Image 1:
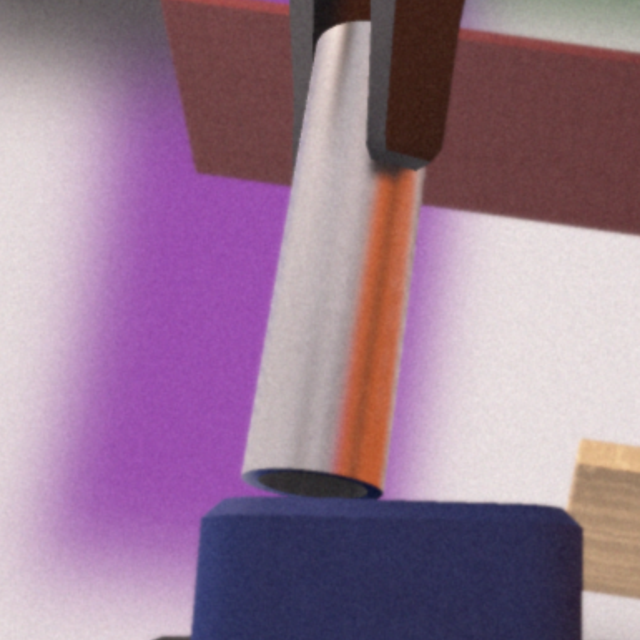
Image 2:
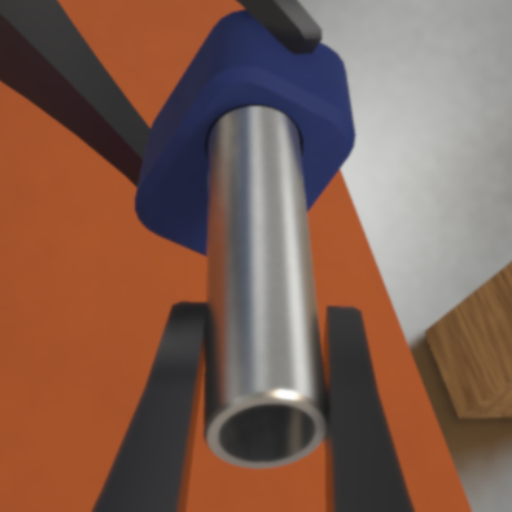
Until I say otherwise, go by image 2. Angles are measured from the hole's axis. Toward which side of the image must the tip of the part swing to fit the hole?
Right

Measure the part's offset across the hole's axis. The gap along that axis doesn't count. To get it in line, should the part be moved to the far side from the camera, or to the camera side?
To the far side from the camera, 2.1 mm.

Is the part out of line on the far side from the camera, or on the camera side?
On the camera side, 2.1 mm.

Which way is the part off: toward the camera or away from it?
Toward the camera, 2.1 mm.

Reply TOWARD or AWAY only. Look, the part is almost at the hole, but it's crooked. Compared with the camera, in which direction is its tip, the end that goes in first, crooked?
TOWARD

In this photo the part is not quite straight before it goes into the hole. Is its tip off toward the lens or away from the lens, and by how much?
Toward the lens, 7°

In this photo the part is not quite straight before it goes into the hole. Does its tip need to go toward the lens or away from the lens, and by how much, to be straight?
Away from the lens, 7°
